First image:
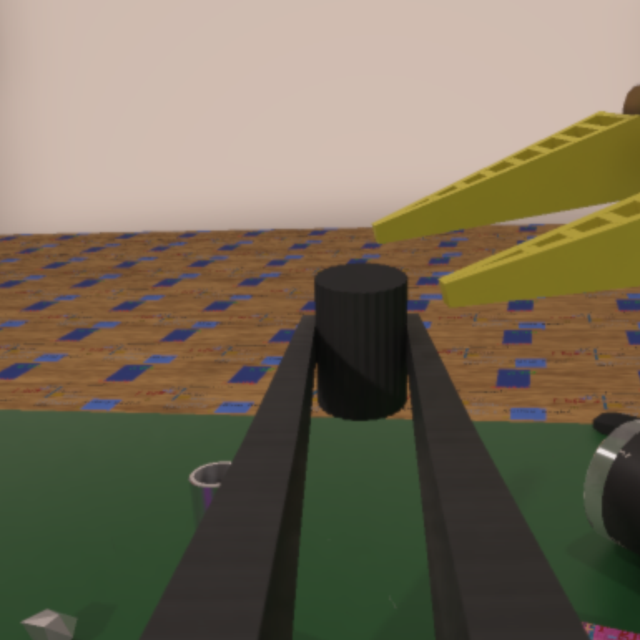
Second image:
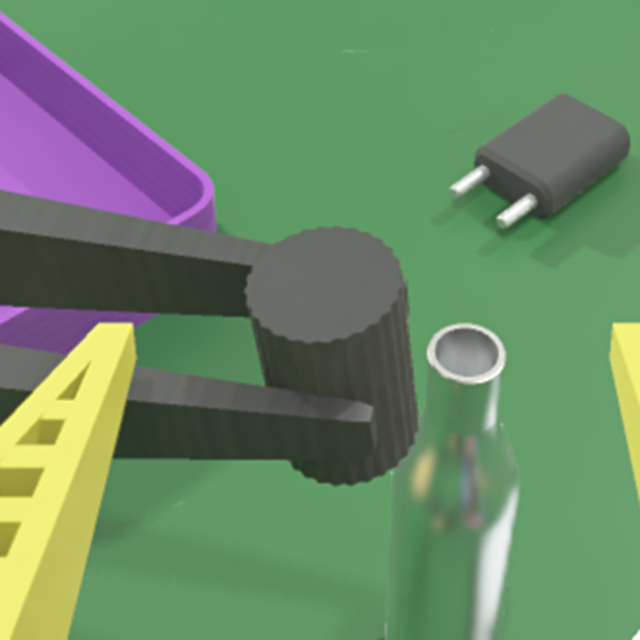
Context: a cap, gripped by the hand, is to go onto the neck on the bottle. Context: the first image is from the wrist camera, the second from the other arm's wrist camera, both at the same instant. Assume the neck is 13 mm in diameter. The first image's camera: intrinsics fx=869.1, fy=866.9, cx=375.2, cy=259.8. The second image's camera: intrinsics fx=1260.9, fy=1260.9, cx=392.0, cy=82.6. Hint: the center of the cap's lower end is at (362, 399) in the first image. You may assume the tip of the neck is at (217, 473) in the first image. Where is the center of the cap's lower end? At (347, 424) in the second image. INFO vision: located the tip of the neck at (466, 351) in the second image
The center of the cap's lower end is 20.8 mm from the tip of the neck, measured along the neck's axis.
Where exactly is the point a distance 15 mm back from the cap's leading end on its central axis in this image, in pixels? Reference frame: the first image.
(361, 335)
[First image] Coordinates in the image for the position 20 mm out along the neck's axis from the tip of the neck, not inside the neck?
(209, 392)
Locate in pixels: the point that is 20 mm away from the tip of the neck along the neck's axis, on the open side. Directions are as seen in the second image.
(474, 264)
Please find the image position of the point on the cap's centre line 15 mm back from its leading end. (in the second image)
(335, 351)
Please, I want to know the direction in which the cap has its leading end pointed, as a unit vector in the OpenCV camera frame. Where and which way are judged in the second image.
[0.08, 0.79, 0.61]
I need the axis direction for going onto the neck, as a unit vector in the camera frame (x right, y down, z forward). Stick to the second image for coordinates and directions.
[-0.02, 0.81, 0.59]
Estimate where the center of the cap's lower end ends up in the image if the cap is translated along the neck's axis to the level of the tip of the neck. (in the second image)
(347, 517)
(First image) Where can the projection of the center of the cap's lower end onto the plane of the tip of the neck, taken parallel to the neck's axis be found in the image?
(367, 489)
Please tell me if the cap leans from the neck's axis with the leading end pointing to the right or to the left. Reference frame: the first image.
left
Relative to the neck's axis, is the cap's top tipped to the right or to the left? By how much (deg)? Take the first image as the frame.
2.0° right
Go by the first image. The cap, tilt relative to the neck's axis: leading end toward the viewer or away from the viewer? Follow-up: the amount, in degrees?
6.0° away
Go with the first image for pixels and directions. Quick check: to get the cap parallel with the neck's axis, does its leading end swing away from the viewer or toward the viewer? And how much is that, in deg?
6.0° toward
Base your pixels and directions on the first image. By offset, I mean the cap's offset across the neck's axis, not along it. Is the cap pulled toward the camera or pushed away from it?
pulled
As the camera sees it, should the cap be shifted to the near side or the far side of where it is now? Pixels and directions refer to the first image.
the far side
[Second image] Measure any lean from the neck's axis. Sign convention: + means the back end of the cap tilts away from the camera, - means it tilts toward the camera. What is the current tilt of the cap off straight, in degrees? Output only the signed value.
-1.8
